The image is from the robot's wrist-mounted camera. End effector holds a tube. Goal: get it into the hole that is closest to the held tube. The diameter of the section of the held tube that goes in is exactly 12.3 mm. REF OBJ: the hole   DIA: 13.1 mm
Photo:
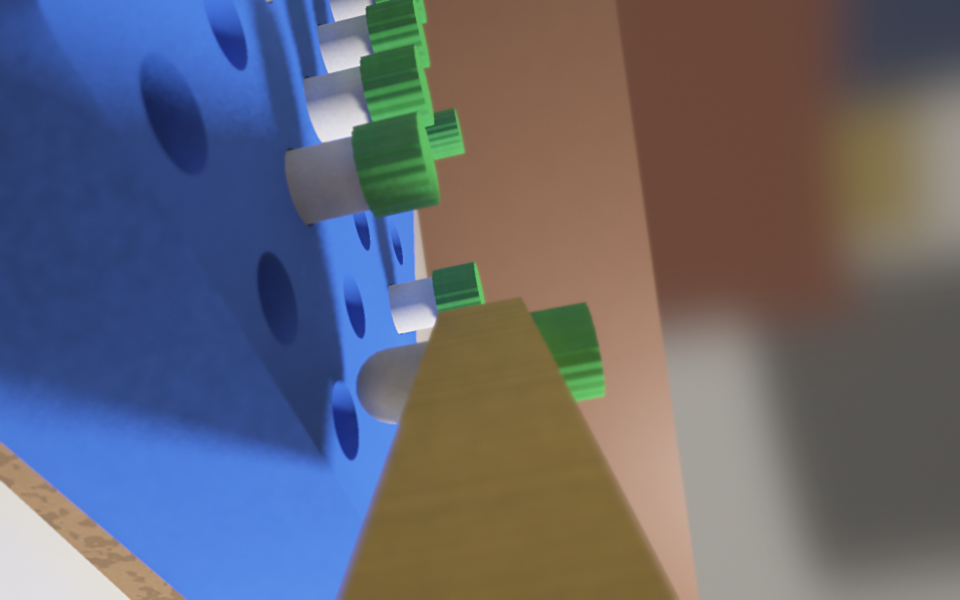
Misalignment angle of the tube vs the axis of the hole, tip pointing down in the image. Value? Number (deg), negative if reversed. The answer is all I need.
-1

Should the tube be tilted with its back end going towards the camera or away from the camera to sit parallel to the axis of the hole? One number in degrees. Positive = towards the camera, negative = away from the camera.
2

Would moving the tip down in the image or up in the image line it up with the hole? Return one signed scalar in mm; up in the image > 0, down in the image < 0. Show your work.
Tip at (357, 391), hole at (346, 420)
Gap along the axis ≈ 2.9 mm
Pushed straight in, it lands at (340, 395)
Its miss has a component of 25.4 px up in the image
Scale that way ≈ 6.18 px/mm
Offset = 25.4 / 6.18 = 4.1 mm
So: -4.1

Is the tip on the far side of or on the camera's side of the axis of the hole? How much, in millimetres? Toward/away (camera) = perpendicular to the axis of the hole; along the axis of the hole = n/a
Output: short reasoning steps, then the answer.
Tip at (357, 391), hole at (346, 420)
Gap along the axis ≈ 2.9 mm
Pushed straight in, it lands at (340, 395)
Its miss has a component of 1.0 px towards the camera
Scale that way ≈ 1.84 px/mm
Offset = 1.0 / 1.84 = 0.5 mm
So: camera's side, 0.5 mm

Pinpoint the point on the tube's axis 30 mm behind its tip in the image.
(540, 358)

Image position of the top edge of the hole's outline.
(339, 380)

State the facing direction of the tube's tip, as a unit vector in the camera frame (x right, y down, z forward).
[-0.98, 0.18, 0.05]

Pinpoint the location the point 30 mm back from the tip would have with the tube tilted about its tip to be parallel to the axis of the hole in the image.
(539, 355)
